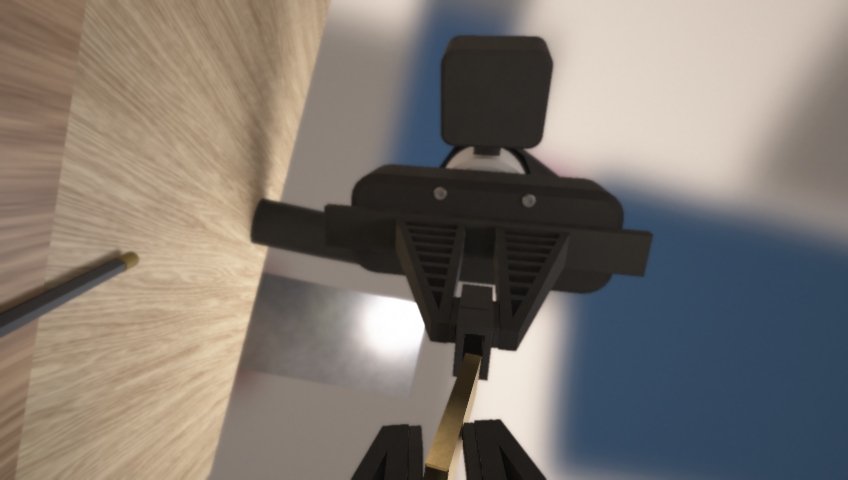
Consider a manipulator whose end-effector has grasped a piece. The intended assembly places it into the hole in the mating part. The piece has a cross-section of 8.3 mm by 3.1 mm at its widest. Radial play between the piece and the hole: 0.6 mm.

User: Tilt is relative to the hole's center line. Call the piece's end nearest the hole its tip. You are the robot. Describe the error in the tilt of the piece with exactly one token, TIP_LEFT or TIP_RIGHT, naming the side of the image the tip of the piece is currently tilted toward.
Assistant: TIP_RIGHT

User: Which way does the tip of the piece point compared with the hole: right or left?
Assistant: Right

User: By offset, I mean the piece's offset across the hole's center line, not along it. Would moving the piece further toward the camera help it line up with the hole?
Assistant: No

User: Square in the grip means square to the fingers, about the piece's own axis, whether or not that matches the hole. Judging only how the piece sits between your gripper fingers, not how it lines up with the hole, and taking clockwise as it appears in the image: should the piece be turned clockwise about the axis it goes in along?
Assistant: No

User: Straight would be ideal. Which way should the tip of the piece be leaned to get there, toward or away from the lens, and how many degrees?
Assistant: Toward the lens, 4.6°

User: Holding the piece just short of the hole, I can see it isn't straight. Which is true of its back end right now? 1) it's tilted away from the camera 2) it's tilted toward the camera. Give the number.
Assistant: 2

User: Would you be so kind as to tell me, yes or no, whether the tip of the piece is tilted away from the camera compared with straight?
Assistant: Yes
